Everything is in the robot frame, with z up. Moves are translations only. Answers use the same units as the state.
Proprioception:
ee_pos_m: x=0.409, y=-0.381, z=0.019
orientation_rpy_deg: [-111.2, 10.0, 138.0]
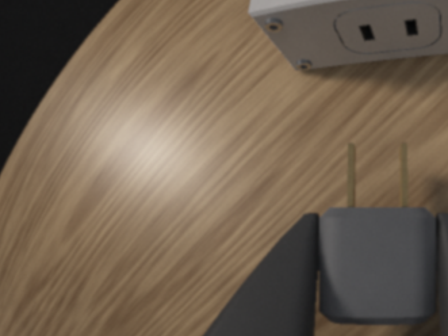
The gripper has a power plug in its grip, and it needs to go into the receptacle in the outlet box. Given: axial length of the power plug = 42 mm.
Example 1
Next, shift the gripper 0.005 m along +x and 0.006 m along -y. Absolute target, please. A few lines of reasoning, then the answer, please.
Now at x=0.409, y=-0.381, z=0.019
Move by x=0.005, y=-0.006, z=0.000
x: 0.409 + 0.005 = 0.414
y: -0.381 - 0.006 = -0.387
z: 0.019 + 0.000 = 0.019
Answer: x=0.414, y=-0.387, z=0.019
